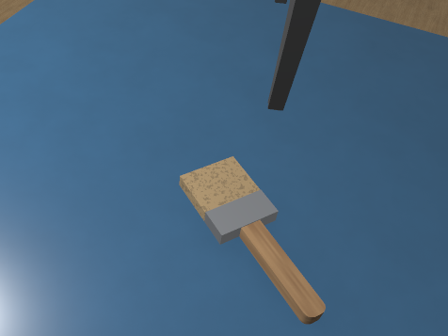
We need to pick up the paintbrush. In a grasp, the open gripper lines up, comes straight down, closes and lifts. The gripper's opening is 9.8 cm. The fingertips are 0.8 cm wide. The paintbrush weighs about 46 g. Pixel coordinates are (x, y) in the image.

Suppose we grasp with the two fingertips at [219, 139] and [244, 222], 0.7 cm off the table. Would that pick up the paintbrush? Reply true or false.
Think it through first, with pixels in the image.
Way in: a finger hits the paintbrush at [250, 219].
Answer: false
